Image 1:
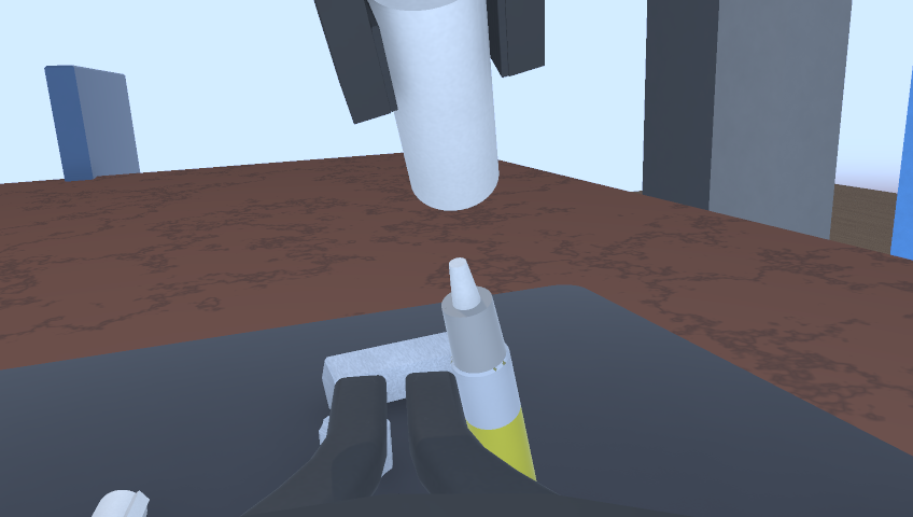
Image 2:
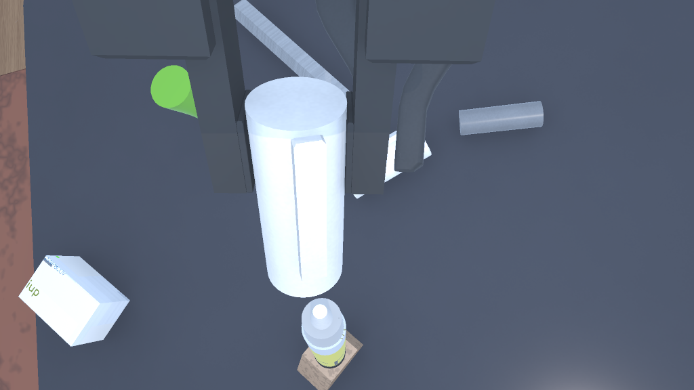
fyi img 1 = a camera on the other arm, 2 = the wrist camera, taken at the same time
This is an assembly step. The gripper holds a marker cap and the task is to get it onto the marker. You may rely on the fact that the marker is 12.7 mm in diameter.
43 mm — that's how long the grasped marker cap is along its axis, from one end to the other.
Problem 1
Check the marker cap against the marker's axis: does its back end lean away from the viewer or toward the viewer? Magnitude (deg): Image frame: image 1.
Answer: 24 degrees toward

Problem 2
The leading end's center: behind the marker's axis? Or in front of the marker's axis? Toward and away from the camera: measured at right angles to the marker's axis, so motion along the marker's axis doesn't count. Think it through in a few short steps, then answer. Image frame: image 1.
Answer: Leading end at (454, 176), marker at (457, 262)
Gap along the axis ≈ 22.2 mm
Pushed straight on, it lands at (476, 272)
Its miss has a component of 14.1 px toward the viewer
Scale that way ≈ 2.59 px/mm
Offset = 14.1 / 2.59 = 5.4 mm
Final answer: in front

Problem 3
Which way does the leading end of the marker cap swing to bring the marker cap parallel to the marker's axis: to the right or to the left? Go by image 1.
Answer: right
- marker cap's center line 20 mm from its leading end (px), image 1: (442, 96)
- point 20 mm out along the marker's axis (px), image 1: (437, 178)
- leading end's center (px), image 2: (305, 267)
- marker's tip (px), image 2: (320, 311)
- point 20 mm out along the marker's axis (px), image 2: (316, 295)
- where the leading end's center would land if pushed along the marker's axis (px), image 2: (311, 289)
